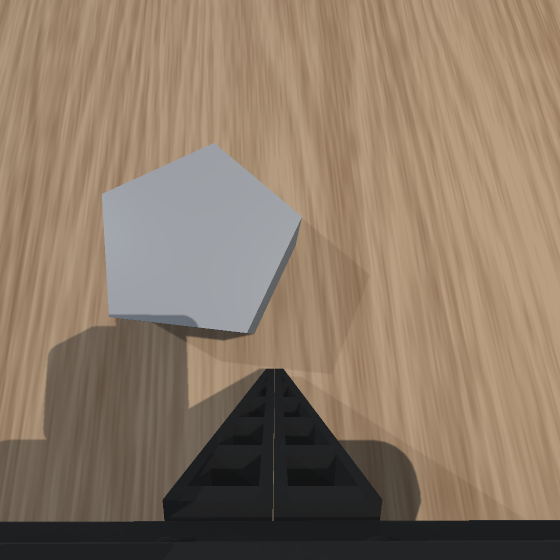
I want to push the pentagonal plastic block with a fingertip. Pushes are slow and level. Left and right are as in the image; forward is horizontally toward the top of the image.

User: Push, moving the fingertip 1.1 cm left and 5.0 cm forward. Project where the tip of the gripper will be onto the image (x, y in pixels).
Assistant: (251, 268)

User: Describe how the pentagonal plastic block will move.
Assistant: It slides, and turns counterclockwise by about 20° (seen from above).
